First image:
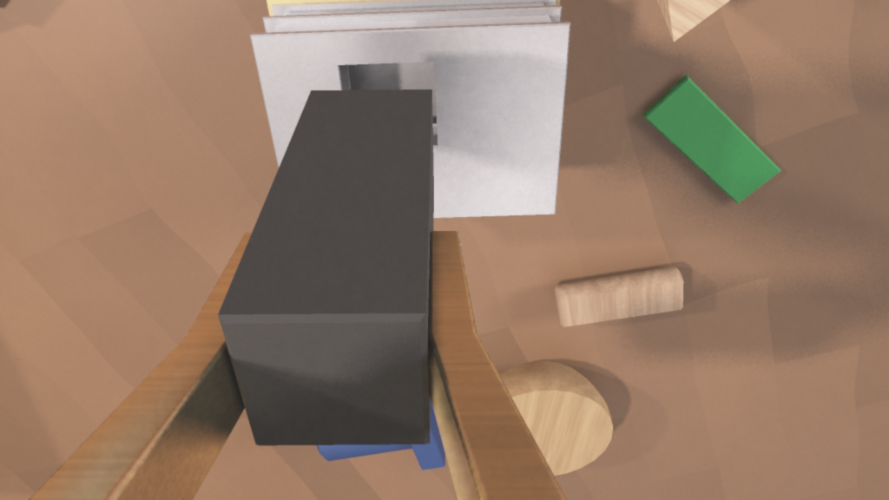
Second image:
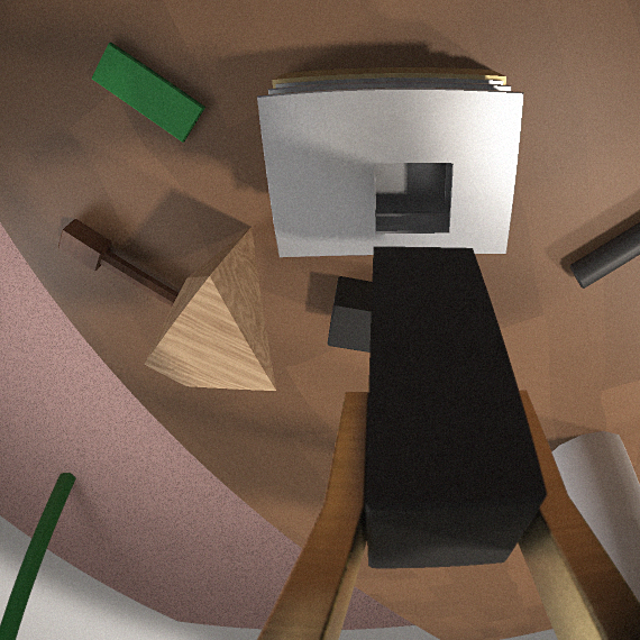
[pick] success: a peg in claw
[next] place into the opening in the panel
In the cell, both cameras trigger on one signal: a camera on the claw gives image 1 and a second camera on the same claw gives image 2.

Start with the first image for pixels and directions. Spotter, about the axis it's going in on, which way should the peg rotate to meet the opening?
Counterclockwise
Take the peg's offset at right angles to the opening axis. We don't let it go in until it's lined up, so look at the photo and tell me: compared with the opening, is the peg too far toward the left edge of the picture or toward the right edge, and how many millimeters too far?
Toward the left edge, 1.9 mm
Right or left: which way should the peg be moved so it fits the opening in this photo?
right
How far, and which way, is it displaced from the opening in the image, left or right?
1.9 mm left
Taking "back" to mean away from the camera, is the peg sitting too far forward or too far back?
too far forward
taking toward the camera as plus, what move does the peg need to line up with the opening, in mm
-8.7 mm
